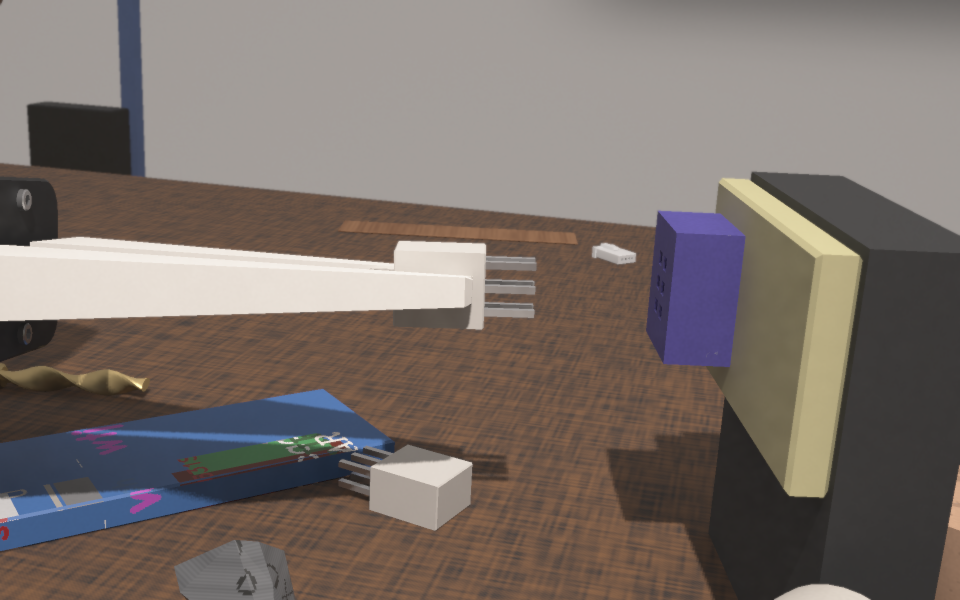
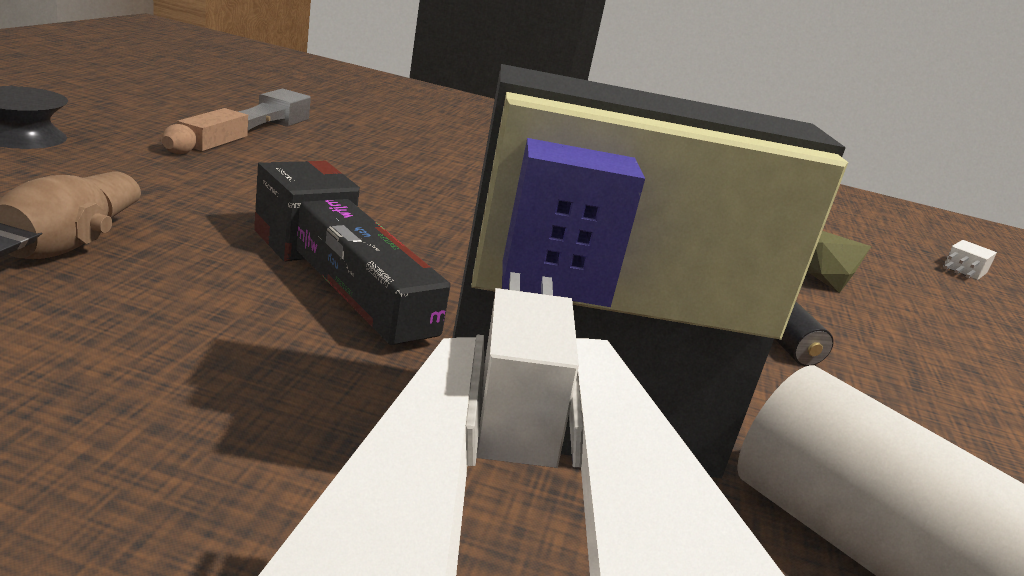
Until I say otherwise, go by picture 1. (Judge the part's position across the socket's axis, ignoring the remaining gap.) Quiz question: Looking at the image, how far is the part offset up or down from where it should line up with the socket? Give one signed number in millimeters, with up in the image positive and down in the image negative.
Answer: -1.7 mm

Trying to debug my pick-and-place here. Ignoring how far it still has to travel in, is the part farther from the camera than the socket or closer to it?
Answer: Farther

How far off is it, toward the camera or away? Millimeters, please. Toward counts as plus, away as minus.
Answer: -9.2 mm

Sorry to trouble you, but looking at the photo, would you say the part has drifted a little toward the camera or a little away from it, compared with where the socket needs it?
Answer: away
